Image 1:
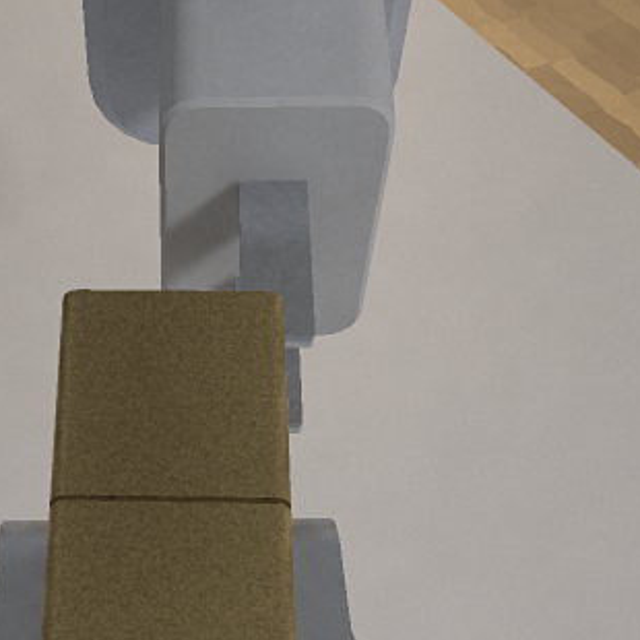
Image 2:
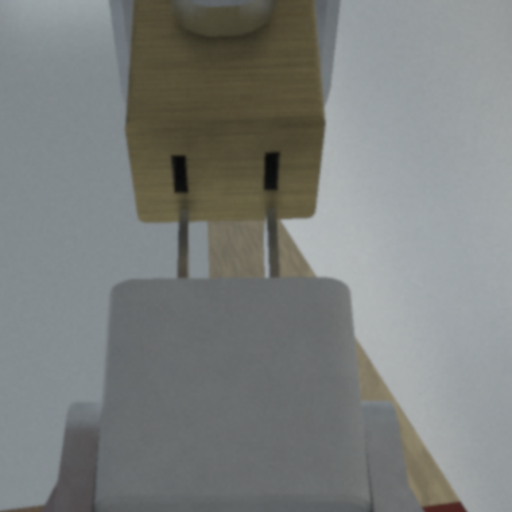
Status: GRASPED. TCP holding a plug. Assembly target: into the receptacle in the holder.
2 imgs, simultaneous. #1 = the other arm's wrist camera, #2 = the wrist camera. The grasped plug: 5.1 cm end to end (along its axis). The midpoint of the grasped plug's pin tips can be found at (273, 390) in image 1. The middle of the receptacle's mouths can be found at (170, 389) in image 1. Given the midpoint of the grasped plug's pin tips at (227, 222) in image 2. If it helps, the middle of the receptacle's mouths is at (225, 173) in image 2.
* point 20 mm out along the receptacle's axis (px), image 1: (173, 224)
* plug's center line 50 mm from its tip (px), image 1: (261, 18)
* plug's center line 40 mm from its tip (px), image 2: (230, 460)
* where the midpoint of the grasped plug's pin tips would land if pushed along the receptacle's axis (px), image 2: (227, 221)
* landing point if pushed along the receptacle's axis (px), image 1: (273, 391)

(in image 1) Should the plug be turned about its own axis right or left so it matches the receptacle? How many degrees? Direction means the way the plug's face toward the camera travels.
right, 1 degree

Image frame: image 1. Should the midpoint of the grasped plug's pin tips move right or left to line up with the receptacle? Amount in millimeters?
left, 9.3 mm

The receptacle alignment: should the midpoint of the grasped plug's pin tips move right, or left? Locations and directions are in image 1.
left

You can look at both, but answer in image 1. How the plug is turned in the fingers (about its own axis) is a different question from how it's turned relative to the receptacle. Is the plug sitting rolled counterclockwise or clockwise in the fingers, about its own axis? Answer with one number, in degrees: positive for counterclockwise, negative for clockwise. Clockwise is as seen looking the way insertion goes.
0
